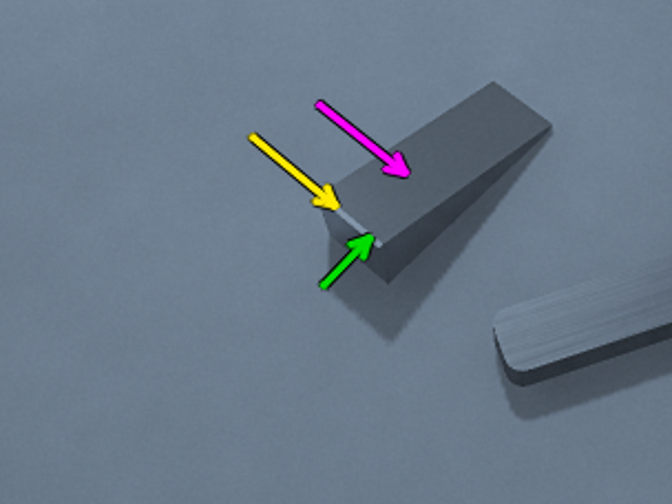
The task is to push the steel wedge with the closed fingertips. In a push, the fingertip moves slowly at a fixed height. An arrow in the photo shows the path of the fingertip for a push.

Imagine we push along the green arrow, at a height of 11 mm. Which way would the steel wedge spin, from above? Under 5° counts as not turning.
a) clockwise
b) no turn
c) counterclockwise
b
